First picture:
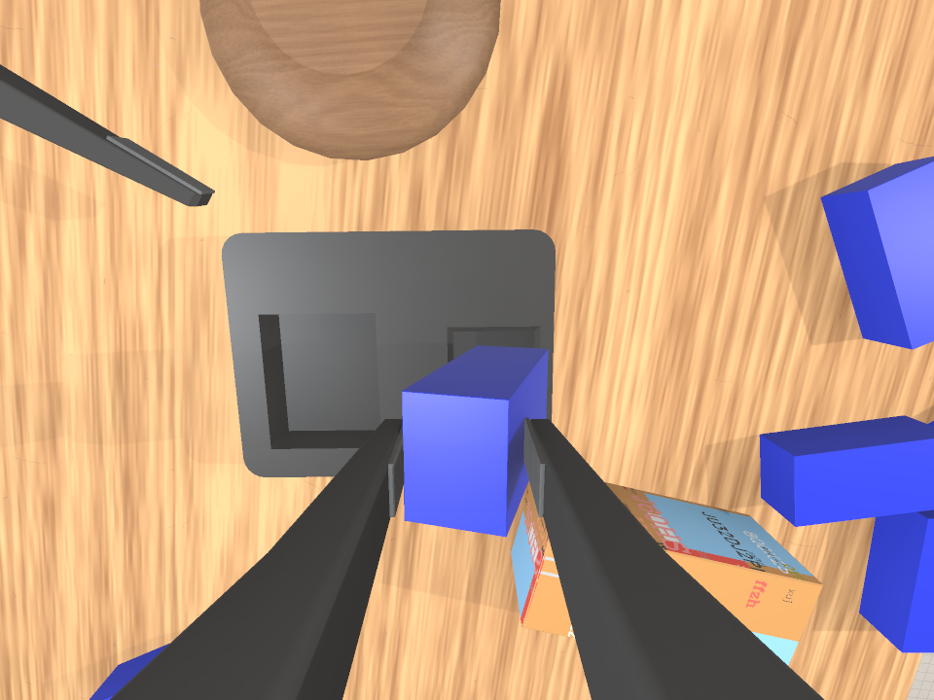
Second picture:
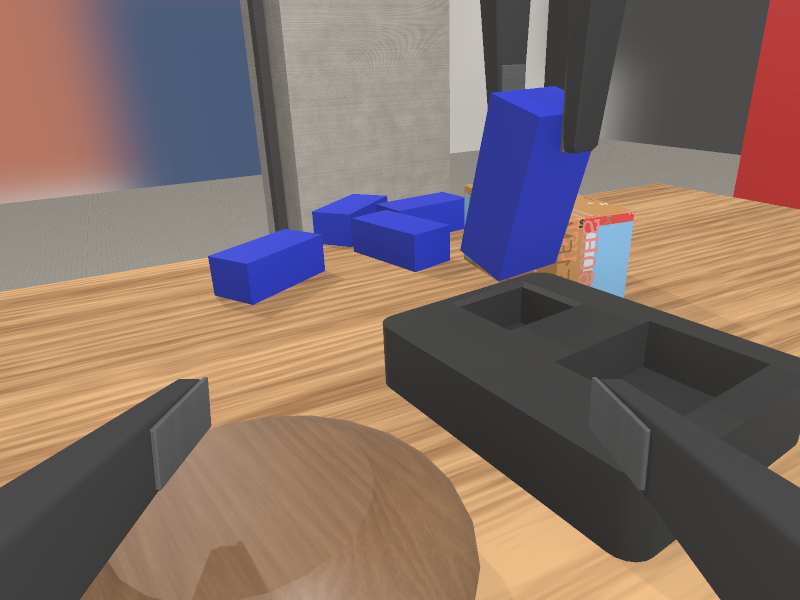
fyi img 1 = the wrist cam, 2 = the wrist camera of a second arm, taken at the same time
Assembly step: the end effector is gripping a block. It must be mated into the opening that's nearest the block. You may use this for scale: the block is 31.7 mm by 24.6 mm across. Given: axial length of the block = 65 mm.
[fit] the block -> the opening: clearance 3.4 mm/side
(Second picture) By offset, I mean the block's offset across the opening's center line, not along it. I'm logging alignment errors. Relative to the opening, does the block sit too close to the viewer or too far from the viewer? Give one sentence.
It sits too far from the viewer.

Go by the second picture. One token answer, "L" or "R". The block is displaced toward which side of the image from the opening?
L

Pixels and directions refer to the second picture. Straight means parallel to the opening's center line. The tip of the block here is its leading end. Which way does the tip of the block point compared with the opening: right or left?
Left

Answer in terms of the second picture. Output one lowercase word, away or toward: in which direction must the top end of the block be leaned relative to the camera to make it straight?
away

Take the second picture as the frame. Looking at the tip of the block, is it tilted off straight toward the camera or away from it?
Away
